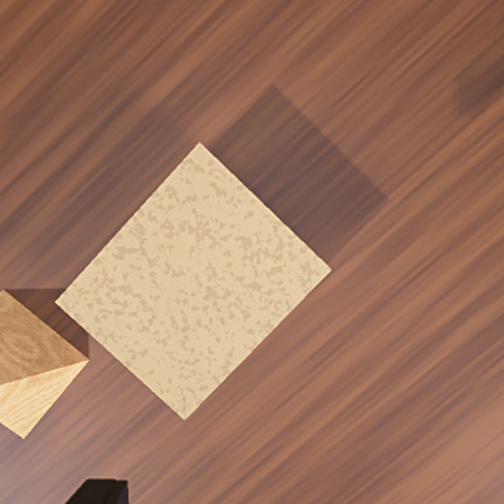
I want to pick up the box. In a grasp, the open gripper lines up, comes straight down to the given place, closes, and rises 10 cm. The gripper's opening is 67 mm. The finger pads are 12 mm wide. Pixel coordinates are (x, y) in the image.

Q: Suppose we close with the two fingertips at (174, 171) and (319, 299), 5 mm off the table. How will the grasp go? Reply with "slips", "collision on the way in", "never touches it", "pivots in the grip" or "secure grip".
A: secure grip
